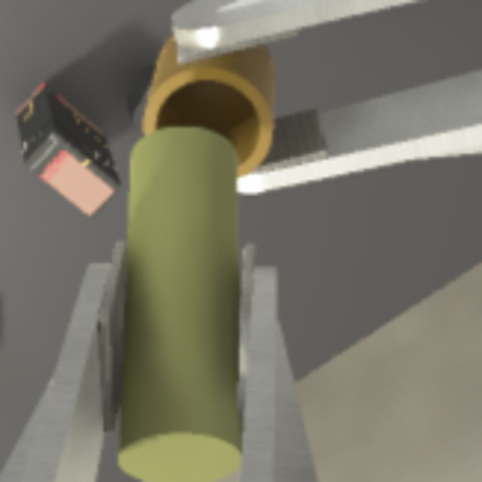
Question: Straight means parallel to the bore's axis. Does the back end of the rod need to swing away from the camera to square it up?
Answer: No
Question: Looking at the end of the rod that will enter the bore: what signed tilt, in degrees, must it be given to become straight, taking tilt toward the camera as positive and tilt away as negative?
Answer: -26°
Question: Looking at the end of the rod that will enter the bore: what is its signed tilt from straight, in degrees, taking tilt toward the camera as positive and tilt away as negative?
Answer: 26°
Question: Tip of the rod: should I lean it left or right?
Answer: Right.
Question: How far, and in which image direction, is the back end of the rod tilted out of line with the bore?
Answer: 7° to the right
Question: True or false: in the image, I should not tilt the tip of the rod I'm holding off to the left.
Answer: True
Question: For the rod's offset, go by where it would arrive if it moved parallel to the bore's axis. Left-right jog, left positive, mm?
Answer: -3.0 mm
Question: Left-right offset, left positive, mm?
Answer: 3.0 mm
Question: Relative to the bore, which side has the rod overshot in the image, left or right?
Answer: Left
